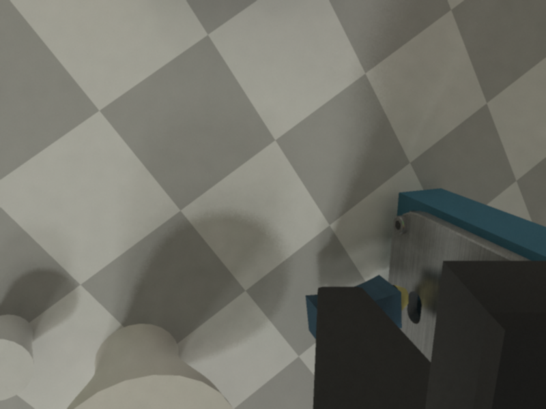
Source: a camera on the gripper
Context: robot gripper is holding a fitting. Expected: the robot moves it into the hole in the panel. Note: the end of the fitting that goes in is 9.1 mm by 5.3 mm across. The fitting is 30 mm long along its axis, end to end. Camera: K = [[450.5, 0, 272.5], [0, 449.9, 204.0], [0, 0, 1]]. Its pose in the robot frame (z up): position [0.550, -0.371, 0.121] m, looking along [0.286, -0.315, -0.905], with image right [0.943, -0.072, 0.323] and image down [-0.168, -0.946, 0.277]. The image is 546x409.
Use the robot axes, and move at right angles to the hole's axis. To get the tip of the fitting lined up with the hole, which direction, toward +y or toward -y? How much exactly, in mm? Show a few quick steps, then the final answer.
Move toward the bottom of the picture ≈ 3.7 mm, along [-0.06, -0.83, 0.56]
Move further from the camera ≈ -0.1 mm, along [-0.04, -0.55, -0.83]
y: 3.7 × -0.83 + -0.1 × -0.55 = -3.0 mm
So: -y, 3.0 mm
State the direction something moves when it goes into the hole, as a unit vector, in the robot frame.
[1.00, -0.08, 0.00]
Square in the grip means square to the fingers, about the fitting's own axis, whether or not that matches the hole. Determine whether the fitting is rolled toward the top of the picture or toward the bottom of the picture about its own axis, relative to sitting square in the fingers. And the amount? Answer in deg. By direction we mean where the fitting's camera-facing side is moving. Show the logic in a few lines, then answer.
Across its tip, its midline runs from [405, 288] to [405, 303]
Square in the fingers, that would run from [405, 288] to [405, 303]
So it's rolled about 0°
So: 0°
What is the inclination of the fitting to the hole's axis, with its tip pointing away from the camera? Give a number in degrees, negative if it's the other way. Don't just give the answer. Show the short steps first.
If it were straight, the fitting would be seen about 58° from end-on
It's seen about 62° from end-on
Its back end leans 62 - 58 = 4° further from the camera, so its tip points nearer to the camera
So: -4
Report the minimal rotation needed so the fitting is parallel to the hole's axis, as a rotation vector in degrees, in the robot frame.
[0, 0, -7]
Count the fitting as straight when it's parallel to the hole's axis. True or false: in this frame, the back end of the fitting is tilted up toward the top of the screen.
False
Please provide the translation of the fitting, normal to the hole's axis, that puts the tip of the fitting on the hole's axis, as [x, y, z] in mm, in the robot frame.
[-0.2, -3.1, 2.1]
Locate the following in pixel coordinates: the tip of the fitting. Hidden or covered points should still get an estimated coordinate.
[405, 296]
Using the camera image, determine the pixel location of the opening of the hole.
[414, 307]
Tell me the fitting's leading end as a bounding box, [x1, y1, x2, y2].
[402, 287, 408, 304]
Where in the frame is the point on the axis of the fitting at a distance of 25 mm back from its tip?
[330, 318]
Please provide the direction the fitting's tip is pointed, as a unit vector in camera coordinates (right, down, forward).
[0.94, -0.20, 0.27]
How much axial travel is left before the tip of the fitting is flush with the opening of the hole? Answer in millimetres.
2.0 mm
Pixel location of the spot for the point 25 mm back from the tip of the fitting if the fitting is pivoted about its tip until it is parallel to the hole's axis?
[330, 309]
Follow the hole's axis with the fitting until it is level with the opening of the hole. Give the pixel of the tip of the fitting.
[410, 295]
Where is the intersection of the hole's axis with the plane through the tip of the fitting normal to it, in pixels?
[408, 308]
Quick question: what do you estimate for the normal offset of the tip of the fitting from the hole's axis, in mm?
3.7 mm
